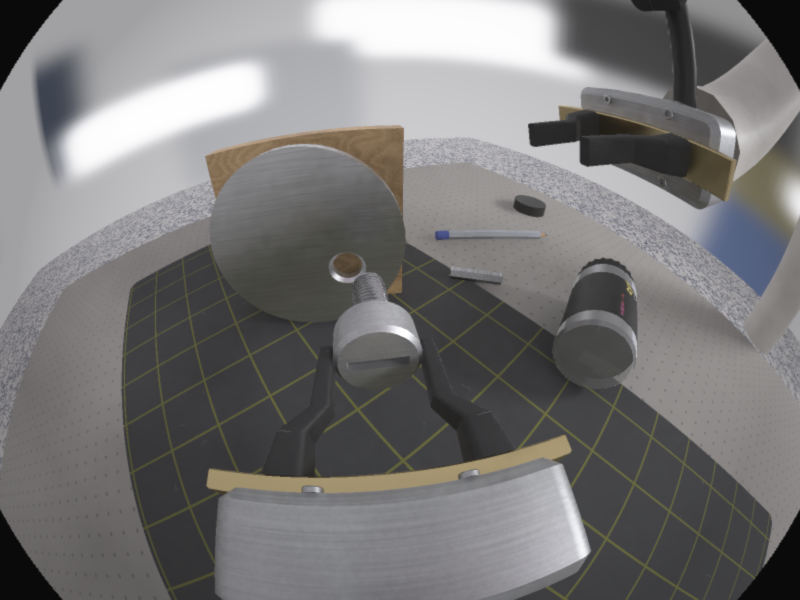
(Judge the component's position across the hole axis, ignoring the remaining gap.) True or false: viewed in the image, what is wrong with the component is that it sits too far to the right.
True
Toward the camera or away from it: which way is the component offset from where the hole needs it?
Toward
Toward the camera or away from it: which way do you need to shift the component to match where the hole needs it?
Away
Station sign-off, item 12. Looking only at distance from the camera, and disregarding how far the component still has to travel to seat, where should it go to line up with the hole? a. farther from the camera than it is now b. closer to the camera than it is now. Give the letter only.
a
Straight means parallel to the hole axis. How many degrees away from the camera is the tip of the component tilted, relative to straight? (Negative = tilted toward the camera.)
8.8°
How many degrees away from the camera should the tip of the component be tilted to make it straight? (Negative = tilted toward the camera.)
-8.8°
